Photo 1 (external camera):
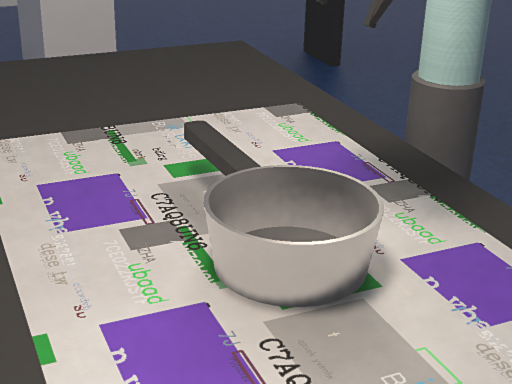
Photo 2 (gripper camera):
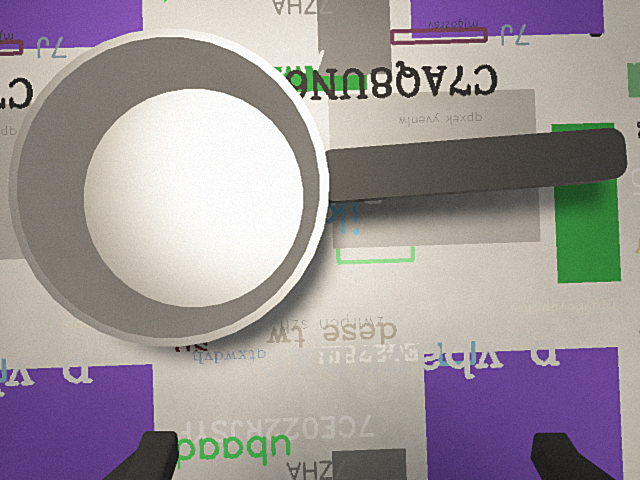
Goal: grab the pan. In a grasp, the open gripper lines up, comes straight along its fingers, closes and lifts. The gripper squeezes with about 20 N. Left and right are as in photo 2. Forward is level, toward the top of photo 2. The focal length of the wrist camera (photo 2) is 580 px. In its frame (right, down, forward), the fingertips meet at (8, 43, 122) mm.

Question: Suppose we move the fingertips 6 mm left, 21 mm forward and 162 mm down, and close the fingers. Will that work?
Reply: No
